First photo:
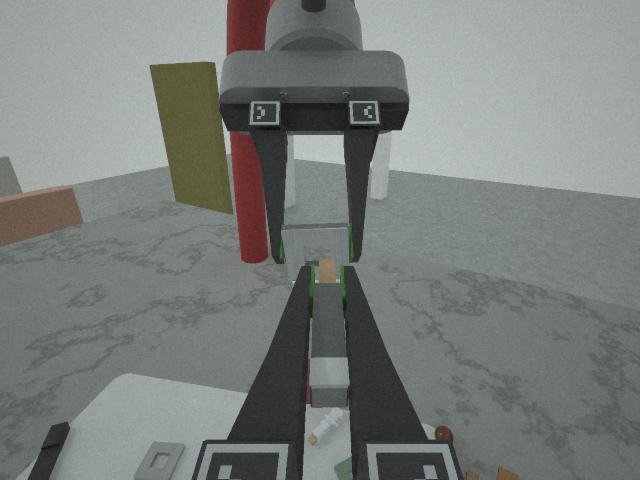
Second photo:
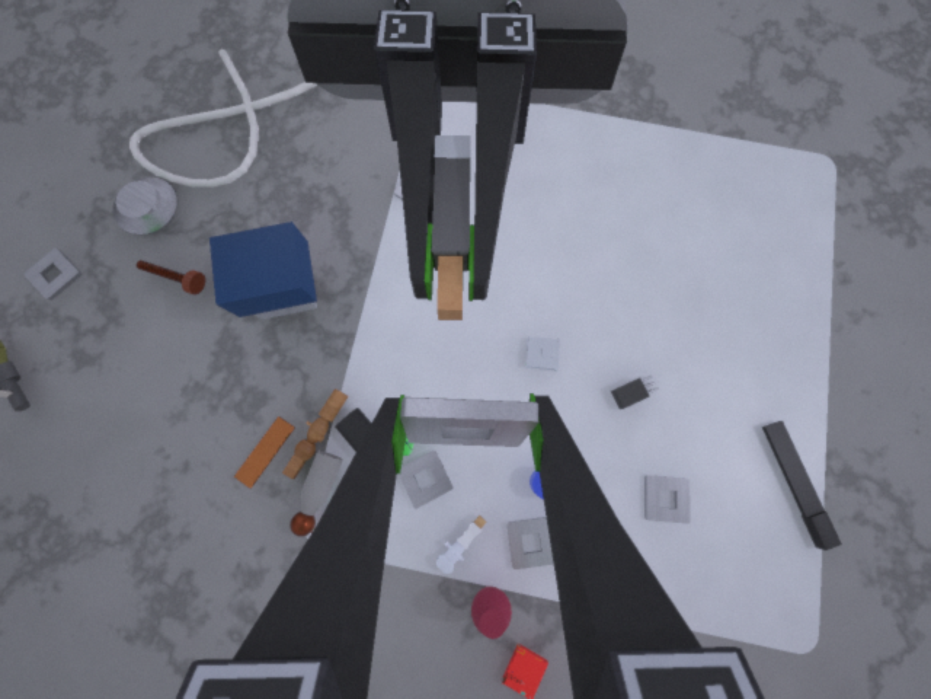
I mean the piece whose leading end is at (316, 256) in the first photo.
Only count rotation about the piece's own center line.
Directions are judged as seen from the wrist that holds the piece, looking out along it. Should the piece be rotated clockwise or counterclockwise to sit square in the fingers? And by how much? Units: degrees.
Counterclockwise, 3°

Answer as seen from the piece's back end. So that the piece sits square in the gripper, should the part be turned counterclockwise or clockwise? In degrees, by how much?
Counterclockwise, 3°

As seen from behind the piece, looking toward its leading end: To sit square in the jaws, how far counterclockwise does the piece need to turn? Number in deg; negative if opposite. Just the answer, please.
3
